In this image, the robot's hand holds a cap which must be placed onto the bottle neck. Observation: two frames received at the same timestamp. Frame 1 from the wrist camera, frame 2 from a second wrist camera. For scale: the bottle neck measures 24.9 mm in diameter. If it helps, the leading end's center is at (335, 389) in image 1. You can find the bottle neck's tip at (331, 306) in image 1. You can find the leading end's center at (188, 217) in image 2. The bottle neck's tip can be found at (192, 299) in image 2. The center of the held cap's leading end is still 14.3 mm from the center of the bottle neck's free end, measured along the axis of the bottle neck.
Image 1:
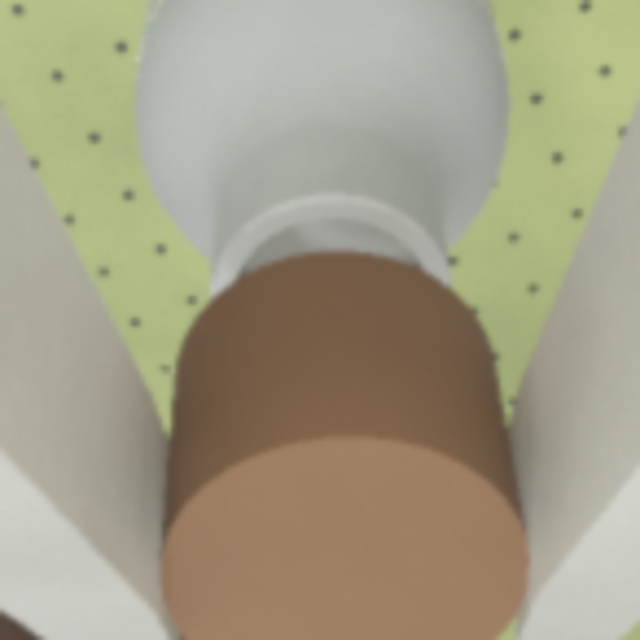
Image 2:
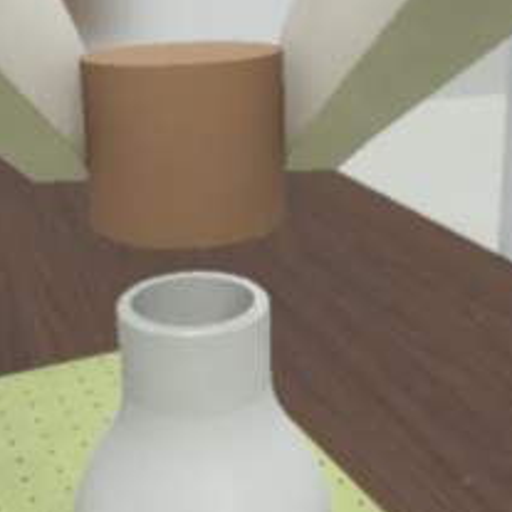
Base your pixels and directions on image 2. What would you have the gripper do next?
It's lined up and straight, so push it straight on.
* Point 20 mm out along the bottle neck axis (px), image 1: (337, 429)
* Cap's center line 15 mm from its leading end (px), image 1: (341, 492)
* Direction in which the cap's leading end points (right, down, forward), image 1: [-0.04, -0.73, 0.68]
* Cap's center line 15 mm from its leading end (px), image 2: (184, 124)
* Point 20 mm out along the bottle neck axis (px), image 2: (187, 182)
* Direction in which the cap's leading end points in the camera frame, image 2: [0.04, 0.97, 0.25]
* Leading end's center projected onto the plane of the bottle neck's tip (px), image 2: (192, 300)
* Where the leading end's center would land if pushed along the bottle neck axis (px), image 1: (331, 304)
